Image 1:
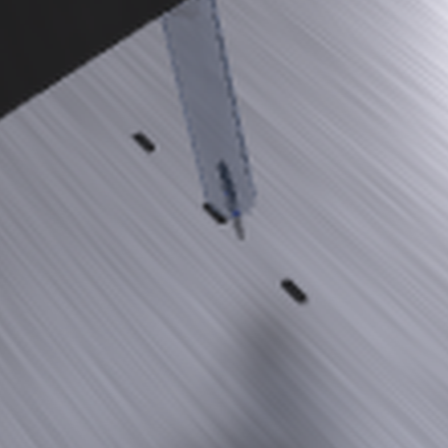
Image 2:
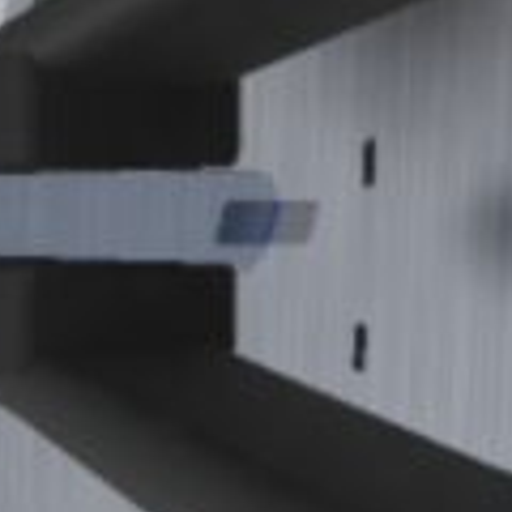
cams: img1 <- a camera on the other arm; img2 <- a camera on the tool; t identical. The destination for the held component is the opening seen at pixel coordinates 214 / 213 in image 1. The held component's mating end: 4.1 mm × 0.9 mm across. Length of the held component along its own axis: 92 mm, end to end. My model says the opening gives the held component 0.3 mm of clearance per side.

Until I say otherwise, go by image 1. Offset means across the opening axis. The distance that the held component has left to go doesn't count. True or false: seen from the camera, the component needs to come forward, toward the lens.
False
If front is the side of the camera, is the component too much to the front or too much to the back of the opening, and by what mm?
Too much to the front, 11.7 mm.
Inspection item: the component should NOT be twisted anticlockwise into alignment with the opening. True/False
False
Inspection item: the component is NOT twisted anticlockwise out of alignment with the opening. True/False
True
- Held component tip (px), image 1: (237, 228)
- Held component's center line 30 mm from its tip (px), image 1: (194, 41)
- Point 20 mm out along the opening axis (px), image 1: (187, 103)
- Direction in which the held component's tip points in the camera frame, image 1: [0.09, 0.71, 0.70]
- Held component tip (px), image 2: (310, 222)
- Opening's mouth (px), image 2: (359, 347)
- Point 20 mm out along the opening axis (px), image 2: (189, 352)
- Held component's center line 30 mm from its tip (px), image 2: (33, 221)
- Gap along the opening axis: 9.6 mm
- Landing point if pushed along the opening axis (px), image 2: (391, 223)
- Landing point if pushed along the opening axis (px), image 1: (249, 278)
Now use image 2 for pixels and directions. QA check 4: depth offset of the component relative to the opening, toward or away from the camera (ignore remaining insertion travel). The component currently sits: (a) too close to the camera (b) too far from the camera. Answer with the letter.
a
